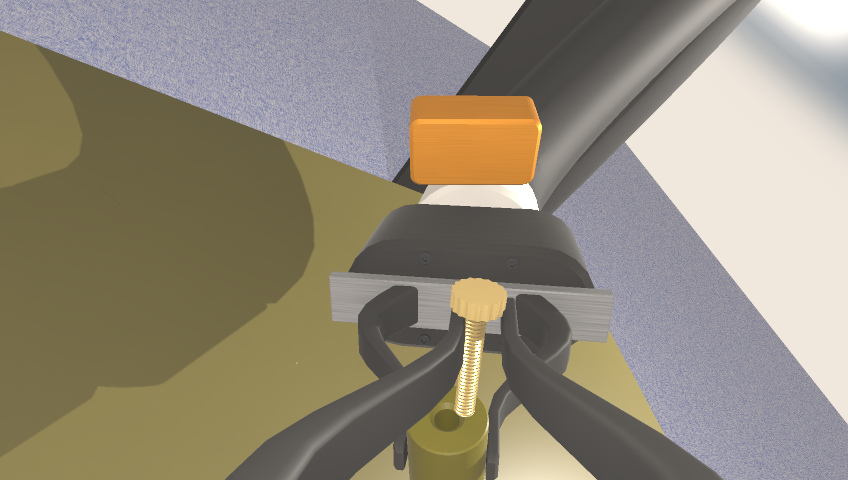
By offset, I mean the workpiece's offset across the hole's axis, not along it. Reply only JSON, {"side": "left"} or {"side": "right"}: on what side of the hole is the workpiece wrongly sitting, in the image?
{"side": "right"}

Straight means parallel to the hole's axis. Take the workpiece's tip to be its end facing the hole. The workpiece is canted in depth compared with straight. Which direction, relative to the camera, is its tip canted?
Toward the camera

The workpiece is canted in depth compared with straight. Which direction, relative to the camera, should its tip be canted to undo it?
Away from the camera

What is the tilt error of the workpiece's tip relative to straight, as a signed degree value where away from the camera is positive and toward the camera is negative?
-10°

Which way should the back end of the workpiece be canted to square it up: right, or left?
It should be canted left.

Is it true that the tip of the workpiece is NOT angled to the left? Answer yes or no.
no
